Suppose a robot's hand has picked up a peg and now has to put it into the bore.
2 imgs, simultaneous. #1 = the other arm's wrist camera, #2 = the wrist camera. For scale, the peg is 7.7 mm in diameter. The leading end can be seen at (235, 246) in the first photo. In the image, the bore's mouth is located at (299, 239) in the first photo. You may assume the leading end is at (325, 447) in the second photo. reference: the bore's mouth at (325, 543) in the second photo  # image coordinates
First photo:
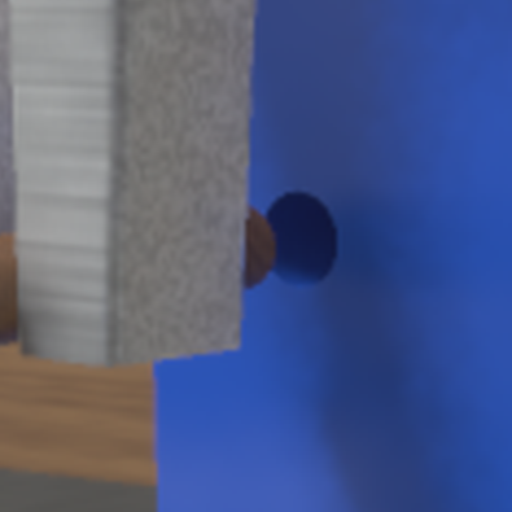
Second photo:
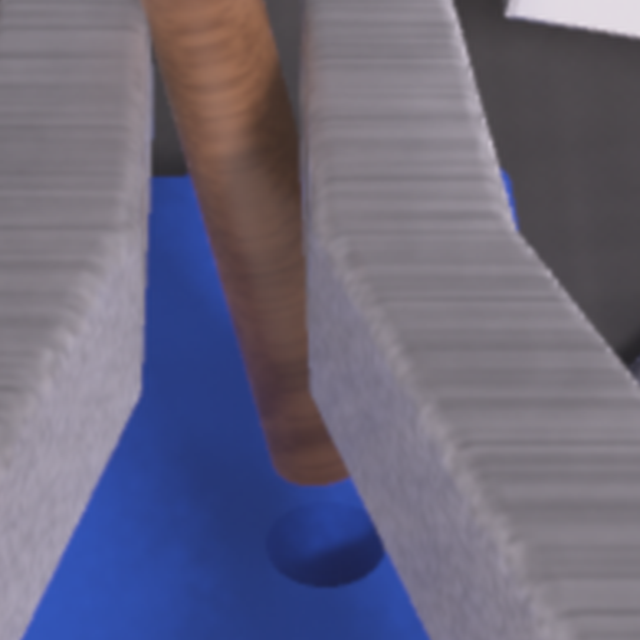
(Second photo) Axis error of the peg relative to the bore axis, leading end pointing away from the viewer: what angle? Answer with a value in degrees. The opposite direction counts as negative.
-1
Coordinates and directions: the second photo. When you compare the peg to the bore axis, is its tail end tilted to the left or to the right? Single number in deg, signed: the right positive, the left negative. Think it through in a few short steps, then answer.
Leading end at (325, 447)
30 mm back along its center line: (225, 86)
If it were straight, that would be at (311, 79)
The difference has a component of 85.9 px to the left
At about 15.37 px/mm, that's 85.9 / 15.37 = 5.6 mm
Its tail end leans asin(5.6 / 30) = 11° that way, so its leading end points to the right
Final answer: -11
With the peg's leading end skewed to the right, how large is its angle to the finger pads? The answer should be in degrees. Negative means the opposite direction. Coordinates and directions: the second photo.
13
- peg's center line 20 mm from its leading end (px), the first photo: (108, 270)
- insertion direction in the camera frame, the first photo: [0.53, -0.17, 0.83]
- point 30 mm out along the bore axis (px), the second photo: (312, 189)
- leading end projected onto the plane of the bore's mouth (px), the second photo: (329, 543)
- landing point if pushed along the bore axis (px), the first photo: (297, 239)
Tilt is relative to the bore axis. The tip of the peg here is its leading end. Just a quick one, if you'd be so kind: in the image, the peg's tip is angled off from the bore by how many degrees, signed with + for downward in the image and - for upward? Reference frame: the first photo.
-2°
